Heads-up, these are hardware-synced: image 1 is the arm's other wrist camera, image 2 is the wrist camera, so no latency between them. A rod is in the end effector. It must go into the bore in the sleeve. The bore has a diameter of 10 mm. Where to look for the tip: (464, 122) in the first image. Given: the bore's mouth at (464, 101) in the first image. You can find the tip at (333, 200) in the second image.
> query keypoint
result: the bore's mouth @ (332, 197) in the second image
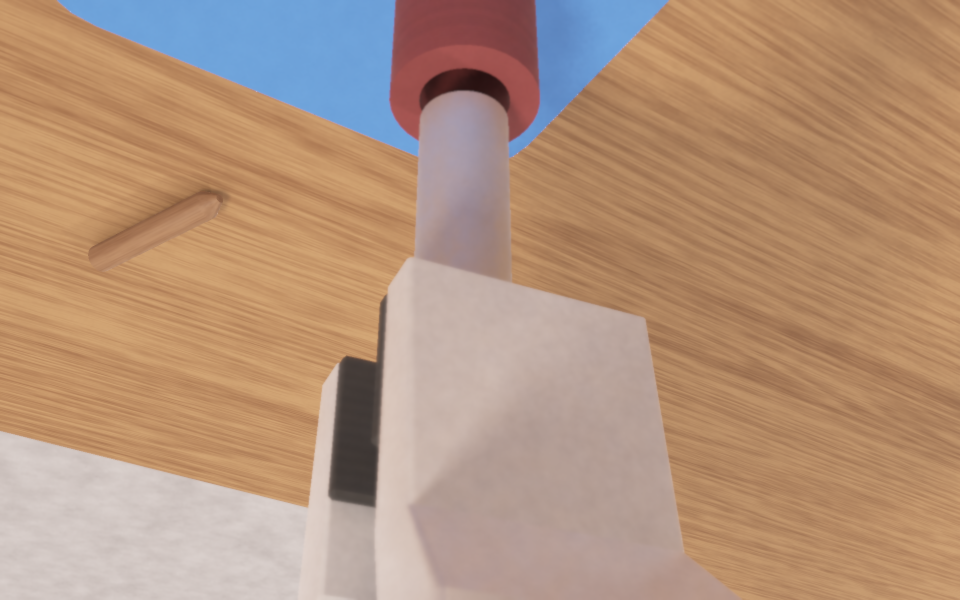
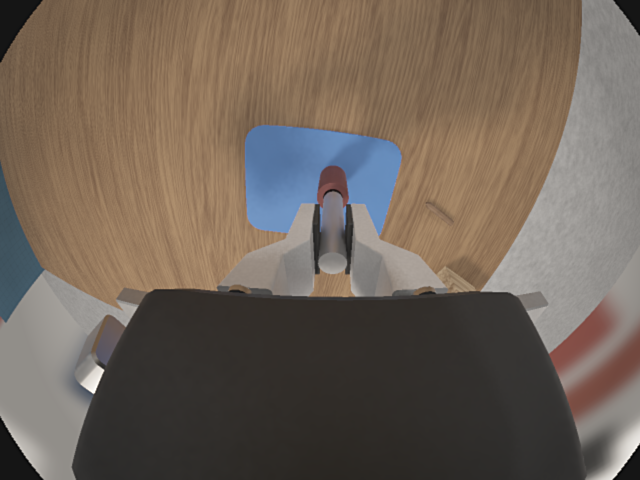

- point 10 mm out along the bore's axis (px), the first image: (464, 171)
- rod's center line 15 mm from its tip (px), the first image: (463, 232)
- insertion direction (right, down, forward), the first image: [0.00, -0.82, 0.57]
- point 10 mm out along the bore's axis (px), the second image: (332, 206)
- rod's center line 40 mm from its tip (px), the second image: (332, 249)
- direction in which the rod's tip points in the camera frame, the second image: [0.02, -0.58, 0.81]
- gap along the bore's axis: 3.0 mm
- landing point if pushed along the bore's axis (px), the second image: (333, 197)
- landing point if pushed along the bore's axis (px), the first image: (464, 102)

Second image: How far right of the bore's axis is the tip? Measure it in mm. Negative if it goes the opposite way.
0.1

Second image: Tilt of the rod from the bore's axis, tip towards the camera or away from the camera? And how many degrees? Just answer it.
0.0°

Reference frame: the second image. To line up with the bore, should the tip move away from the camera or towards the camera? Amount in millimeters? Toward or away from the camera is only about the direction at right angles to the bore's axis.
0.0 mm

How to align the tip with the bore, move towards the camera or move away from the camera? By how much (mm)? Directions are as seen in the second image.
0.0 mm

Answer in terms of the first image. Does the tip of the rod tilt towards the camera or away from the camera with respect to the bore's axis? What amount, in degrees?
0.0°
